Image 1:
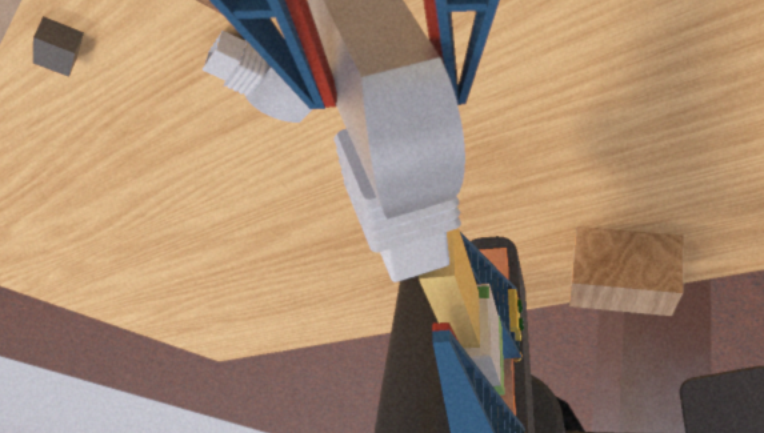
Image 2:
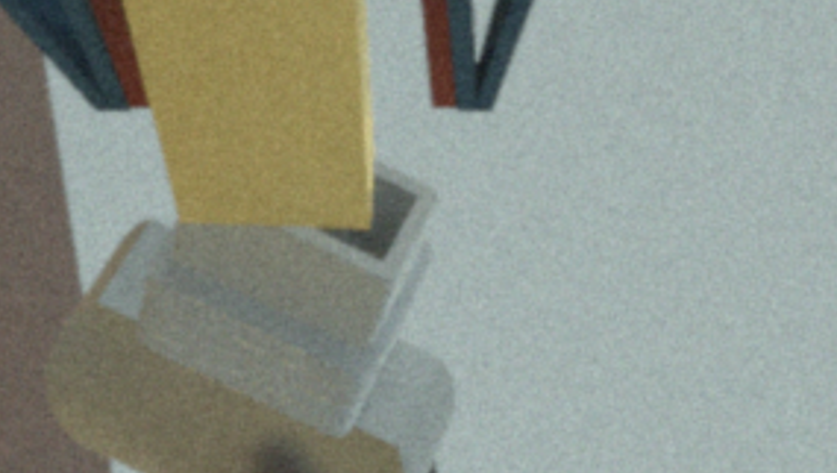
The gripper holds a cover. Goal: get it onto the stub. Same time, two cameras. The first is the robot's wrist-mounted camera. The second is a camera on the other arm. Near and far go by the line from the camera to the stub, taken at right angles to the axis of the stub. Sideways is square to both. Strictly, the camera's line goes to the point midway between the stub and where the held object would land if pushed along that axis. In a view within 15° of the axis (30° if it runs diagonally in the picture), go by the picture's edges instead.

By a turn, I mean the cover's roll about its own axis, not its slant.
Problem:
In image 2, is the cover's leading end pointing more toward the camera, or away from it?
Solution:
toward
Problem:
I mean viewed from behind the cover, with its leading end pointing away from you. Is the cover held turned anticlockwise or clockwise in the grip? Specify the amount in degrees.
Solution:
anticlockwise, 21.6°
